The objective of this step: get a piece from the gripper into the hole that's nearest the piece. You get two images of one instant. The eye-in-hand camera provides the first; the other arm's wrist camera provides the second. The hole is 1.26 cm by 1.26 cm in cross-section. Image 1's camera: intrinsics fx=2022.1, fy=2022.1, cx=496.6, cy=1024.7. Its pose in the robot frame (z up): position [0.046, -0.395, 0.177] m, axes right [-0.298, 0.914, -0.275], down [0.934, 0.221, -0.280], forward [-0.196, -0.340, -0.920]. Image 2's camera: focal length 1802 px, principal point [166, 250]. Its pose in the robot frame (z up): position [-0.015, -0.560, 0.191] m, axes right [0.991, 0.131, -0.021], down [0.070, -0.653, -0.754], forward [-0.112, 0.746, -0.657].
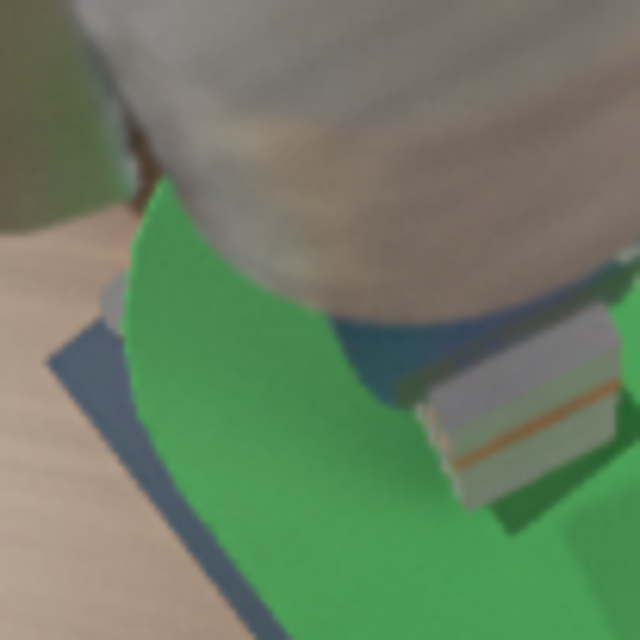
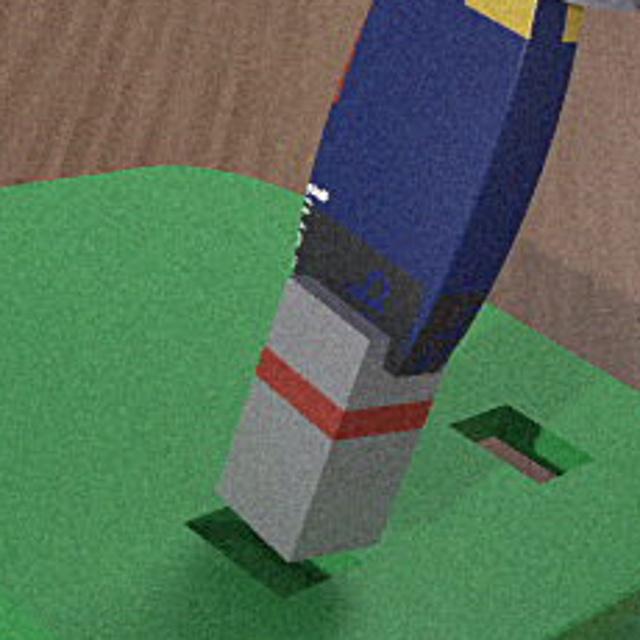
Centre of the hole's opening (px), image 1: [529, 410]
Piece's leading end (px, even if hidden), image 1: [503, 404]
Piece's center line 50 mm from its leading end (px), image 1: [469, 103]
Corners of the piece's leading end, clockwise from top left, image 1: [399, 370], [538, 298], [607, 439], [468, 510]
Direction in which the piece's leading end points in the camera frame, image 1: [0.03, -0.05, 1.00]
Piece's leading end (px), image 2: [295, 521]
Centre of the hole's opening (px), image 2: [274, 543]
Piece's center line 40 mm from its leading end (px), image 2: [437, 127]
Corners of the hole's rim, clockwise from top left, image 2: [182, 523], [266, 492], [364, 562], [282, 599]
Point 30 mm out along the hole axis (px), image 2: [374, 262]
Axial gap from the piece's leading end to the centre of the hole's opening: 3.8 mm
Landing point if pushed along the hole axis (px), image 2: [283, 554]
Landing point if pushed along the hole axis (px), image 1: [505, 418]
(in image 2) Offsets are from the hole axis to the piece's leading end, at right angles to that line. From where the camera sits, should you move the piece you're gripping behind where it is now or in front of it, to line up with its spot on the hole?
Behind
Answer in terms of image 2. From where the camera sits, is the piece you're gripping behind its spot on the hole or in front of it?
In front
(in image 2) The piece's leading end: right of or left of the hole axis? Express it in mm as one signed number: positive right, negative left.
+1.1
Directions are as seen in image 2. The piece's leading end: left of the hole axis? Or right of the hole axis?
Right
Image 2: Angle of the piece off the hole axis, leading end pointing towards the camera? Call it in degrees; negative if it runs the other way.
0
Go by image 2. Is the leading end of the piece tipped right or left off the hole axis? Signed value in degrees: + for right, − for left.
0
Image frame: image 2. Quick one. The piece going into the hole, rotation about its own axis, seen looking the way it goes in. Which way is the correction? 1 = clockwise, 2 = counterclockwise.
2
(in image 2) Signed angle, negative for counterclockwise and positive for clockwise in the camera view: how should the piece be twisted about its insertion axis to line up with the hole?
-11°
